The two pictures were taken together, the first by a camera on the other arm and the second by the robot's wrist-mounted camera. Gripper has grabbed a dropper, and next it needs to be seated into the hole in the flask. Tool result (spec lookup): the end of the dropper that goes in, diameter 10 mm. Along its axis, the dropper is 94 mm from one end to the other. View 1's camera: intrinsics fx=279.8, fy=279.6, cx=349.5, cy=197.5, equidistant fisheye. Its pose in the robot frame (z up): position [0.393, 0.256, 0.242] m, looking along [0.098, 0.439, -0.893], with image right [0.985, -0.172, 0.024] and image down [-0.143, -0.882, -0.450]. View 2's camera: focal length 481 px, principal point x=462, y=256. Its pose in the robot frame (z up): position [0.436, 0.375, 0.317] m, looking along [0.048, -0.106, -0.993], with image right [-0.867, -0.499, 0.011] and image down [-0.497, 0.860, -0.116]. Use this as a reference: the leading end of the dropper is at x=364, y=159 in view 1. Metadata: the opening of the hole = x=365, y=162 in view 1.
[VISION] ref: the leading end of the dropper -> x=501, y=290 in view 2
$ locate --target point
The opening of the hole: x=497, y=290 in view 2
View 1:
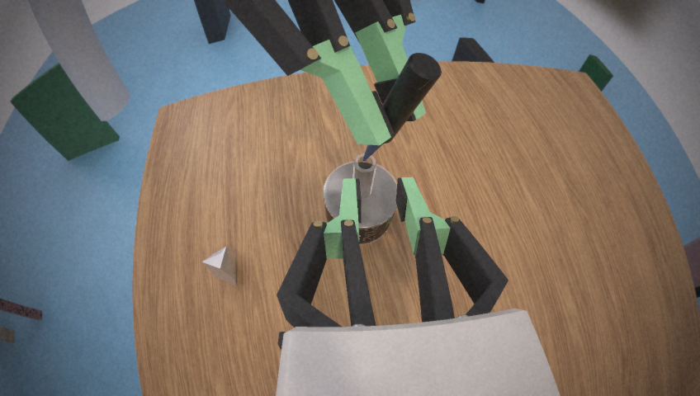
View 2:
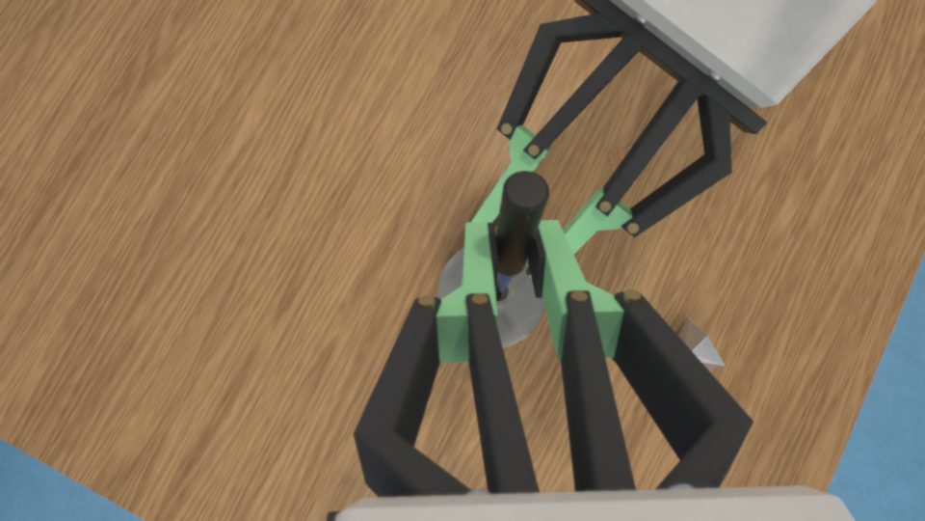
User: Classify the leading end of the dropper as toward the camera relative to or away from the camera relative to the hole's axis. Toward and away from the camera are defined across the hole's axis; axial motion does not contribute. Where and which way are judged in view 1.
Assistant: Toward
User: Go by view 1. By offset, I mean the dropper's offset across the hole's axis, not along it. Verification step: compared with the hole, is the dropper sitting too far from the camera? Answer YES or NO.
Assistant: NO
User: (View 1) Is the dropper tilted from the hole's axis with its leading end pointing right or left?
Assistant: Left
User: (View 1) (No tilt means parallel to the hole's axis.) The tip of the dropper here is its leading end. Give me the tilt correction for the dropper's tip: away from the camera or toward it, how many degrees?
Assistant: Toward the camera, 10°
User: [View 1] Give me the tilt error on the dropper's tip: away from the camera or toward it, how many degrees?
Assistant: Away from the camera, 10°
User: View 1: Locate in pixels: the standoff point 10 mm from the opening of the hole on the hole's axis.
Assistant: x=366, y=153
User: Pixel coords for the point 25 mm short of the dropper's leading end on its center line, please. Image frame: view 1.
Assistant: x=374, y=143
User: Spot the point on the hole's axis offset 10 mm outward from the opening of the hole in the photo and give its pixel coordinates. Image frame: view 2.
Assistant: x=499, y=289
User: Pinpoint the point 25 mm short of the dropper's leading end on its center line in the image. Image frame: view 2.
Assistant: x=506, y=271
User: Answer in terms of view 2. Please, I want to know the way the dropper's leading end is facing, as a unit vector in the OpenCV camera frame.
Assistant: [0.00, 0.37, 0.93]
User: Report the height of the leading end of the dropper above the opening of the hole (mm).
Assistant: 4.6
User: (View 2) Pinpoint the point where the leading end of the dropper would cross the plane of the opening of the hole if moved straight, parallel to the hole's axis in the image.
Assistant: x=501, y=290
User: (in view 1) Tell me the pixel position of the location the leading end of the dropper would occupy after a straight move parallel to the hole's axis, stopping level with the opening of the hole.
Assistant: x=363, y=163
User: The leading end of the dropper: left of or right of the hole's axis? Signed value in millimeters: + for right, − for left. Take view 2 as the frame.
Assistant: 1.6
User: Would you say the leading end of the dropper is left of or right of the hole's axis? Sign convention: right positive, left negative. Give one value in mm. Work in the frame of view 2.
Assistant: 1.6
